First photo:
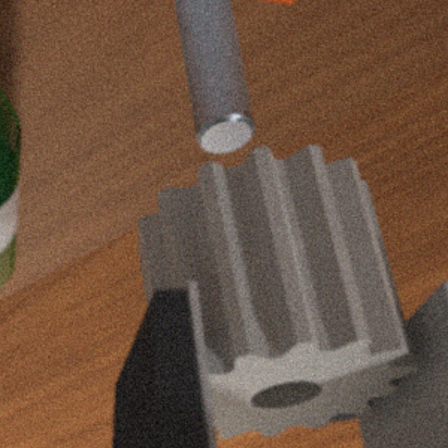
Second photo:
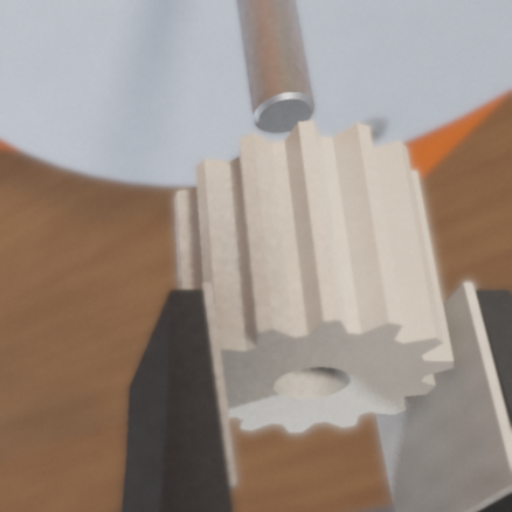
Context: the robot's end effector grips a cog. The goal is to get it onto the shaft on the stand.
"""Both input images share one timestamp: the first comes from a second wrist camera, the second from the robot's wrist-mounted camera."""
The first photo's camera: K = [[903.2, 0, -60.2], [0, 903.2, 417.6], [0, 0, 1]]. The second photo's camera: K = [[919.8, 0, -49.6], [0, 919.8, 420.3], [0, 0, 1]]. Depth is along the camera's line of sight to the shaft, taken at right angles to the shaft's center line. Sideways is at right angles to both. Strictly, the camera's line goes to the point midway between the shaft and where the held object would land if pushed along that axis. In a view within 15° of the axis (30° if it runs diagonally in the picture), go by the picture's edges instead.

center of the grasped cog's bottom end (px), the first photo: x=247, y=216
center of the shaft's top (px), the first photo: x=226, y=137
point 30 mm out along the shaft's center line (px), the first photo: x=279, y=443
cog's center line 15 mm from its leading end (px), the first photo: x=280, y=371
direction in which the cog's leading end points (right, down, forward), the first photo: [-0.05, -0.92, 0.38]
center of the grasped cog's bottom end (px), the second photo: x=290, y=200
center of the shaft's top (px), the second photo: x=284, y=116
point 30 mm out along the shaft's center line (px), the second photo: x=335, y=433
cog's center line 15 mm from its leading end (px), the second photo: x=308, y=359
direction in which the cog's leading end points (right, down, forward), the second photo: [0.05, -0.91, 0.40]
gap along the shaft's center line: 9 mm
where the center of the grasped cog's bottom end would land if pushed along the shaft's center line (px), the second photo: x=277, y=117
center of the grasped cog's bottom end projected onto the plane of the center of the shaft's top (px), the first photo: x=233, y=136
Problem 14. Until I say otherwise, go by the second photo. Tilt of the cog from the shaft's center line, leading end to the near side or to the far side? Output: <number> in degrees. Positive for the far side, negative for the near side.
1
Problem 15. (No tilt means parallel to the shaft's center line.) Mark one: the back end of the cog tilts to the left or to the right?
left
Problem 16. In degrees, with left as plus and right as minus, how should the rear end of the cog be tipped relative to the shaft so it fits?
-2°
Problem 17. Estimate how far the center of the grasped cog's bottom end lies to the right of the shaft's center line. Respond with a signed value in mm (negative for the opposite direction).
-1
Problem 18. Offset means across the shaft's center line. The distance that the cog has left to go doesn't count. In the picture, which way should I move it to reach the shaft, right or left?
right
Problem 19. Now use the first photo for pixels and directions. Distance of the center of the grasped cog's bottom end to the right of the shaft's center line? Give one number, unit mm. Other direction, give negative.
1
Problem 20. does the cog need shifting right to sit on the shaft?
no
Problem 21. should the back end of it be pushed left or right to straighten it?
left
